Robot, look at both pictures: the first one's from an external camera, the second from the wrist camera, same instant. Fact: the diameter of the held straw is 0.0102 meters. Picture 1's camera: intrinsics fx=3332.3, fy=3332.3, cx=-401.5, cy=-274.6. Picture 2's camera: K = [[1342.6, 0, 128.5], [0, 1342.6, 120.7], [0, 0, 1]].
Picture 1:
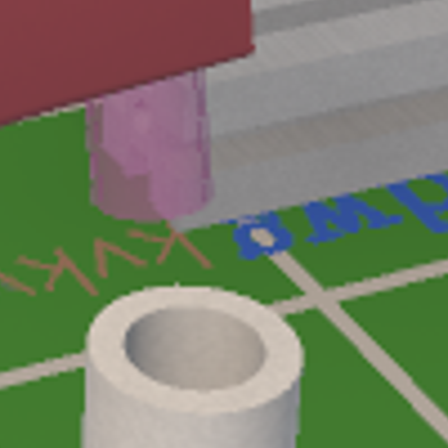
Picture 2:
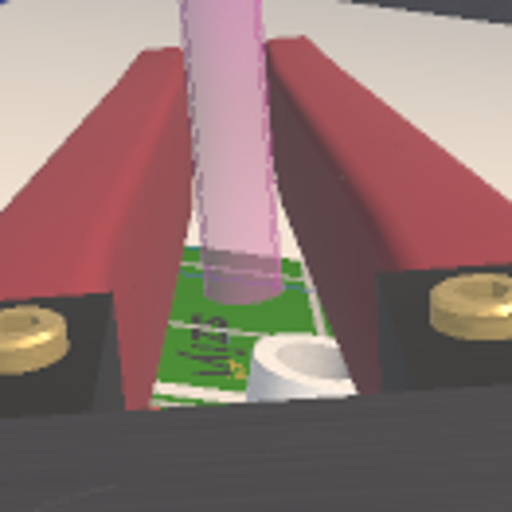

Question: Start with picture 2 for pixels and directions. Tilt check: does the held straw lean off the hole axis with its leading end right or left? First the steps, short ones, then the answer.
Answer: Leading end at [243, 290]
30 mm back along its center line: [225, 66]
If it were straight, that would be at [277, 67]
The difference has a component of 51.5 px left
At about 7.93 px/mm, that's 51.5 / 7.93 = 6.5 mm
Its top leans asin(6.5 / 30) = 13° that way, so its leading end points right
So: right

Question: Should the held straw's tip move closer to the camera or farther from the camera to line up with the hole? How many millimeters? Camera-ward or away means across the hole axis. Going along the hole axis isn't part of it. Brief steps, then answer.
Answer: Picture 2: leading end at [243, 290], hole at [320, 360]
Picture 1: leading end at [152, 197], hole at [194, 347]
Let g be the gap along the axis, d the offset away from picture 2's camera, and s the offset to the right in picture 2
s ≈ -11.3 mm
In picture 2 it looks 7.1 mm out along the axis: 0.93 g + 0.37 d + 0.01 s = 7.1
In picture 1 it looks -4.3 mm across the axis (right is positive): 0.91 d + 0.41 s = -4.3
Solving: g = 7.6 mm, d = 0.4 mm
So: 0.4 mm closer
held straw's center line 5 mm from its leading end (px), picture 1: [148, 142]
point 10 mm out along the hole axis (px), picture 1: [200, 248]
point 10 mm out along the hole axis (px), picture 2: [332, 289]
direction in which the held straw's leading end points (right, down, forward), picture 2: [0.10, 0.97, 0.22]
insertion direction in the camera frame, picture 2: [-0.12, 0.97, 0.23]
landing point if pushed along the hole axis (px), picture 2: [235, 344]
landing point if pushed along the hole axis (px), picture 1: [148, 271]
